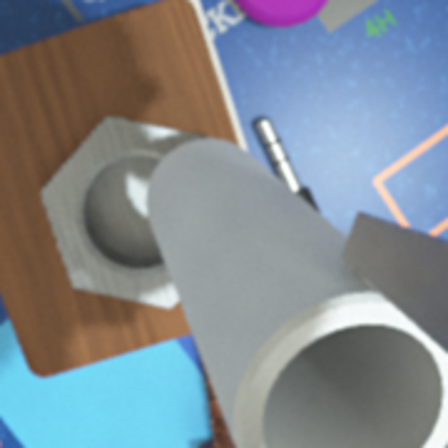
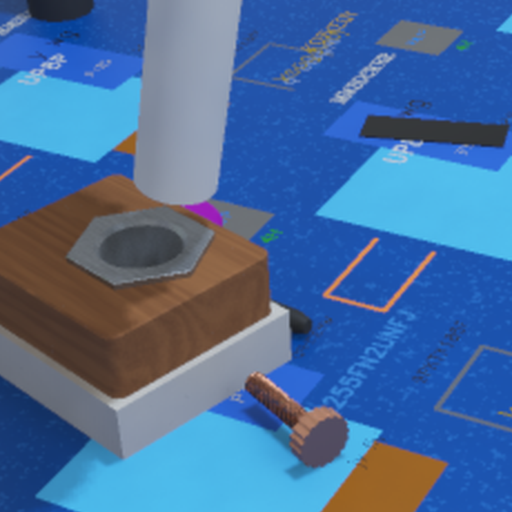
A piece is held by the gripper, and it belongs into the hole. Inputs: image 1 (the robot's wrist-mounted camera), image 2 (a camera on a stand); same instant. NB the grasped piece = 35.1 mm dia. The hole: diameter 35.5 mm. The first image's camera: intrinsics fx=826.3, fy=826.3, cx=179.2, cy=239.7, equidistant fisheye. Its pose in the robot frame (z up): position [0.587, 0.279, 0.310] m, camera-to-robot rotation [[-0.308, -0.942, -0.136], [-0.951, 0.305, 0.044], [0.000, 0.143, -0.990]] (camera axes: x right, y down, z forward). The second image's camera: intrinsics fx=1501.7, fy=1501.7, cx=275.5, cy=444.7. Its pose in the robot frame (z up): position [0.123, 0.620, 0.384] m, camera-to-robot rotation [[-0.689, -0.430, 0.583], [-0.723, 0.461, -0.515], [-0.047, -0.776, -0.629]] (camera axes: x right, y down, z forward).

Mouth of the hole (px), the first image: (139, 213)
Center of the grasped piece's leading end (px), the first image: (207, 199)
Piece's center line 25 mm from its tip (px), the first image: (224, 223)
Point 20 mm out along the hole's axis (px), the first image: (135, 221)
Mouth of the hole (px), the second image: (140, 243)
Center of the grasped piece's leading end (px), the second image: (175, 181)
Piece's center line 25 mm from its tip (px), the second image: (181, 128)
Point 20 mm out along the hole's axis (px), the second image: (135, 201)
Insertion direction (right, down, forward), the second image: [0.05, 0.78, 0.63]
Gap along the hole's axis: 20.5 mm
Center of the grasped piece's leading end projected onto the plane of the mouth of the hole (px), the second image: (179, 223)
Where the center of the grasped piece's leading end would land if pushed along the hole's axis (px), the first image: (205, 193)

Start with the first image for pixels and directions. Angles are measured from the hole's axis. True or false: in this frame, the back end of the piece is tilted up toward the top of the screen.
False

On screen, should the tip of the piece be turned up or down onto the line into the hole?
down

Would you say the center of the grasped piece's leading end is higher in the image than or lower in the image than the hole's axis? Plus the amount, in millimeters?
6.2 mm higher

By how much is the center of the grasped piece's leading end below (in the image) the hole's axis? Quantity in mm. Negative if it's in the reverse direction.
-6.2

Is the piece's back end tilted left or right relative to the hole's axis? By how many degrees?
7.7° right

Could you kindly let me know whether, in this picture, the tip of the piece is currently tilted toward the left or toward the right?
The tip is tilted toward the left.

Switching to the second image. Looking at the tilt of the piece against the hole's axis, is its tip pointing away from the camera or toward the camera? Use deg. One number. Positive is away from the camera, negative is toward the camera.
5.3

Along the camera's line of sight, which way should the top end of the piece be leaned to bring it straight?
Away from the camera

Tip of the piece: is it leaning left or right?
Left.

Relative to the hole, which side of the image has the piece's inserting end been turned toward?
Left
